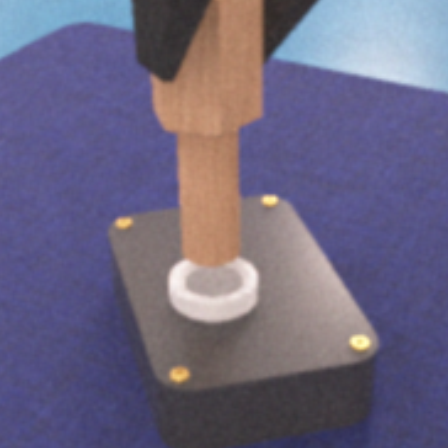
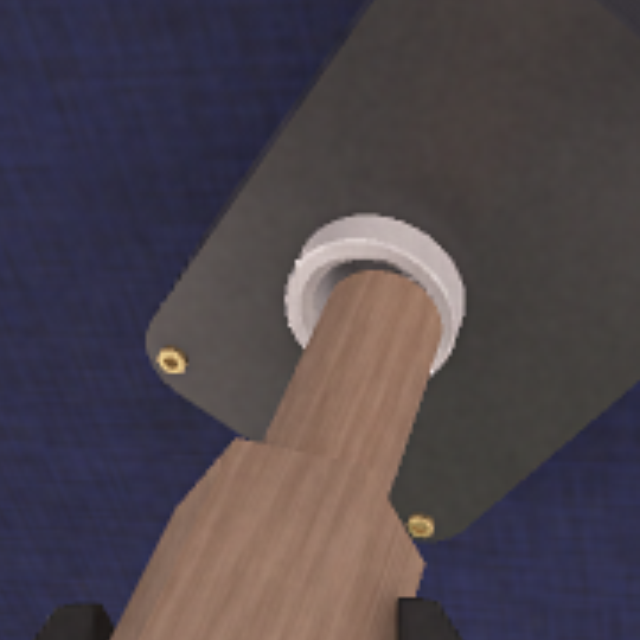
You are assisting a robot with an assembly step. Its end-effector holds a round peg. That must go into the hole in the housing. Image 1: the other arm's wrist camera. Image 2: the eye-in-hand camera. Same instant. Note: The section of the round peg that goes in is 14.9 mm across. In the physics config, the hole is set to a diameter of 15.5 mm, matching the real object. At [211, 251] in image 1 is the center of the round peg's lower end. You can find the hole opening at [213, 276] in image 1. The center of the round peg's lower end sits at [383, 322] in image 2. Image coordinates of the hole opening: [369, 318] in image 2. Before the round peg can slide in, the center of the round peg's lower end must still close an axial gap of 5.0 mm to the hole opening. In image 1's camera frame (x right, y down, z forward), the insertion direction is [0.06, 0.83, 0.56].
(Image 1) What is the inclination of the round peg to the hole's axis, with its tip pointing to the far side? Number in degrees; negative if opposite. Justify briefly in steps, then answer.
If it were straight, the round peg would be seen about 57° from end-on
It's seen about 58° from end-on
Its rear end leans 58 - 57 = 1° to the far side, so its tip points to the near side
Answer: -1
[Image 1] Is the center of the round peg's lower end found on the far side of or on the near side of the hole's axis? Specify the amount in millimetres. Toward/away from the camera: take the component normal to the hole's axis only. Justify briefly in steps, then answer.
Image 1: tip at [211, 251], hole at [213, 276]
Image 2: tip at [383, 322], hole at [369, 318]
Let g be the gap along the axis, d the offset away from image 1's camera, and s the offset to the right in image 1
s ≈ -0.4 mm
In image 1 it looks 6.6 mm out along the axis: 0.83 g + 0.56 d = 6.6
In image 2 it looks -0.2 mm out along the axis: 0.61 g - 0.69 d + 0.39 s = -0.2
Solving: g = 5.0 mm, d = 4.4 mm
Answer: far side, 4.4 mm
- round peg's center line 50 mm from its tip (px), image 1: [205, 69]
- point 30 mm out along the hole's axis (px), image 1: [211, 174]
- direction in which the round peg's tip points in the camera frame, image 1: [0.07, 0.83, 0.55]
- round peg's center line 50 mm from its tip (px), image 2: [269, 610]
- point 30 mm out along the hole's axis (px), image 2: [307, 470]
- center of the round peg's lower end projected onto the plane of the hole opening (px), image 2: [392, 300]
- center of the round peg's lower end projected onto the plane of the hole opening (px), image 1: [211, 267]
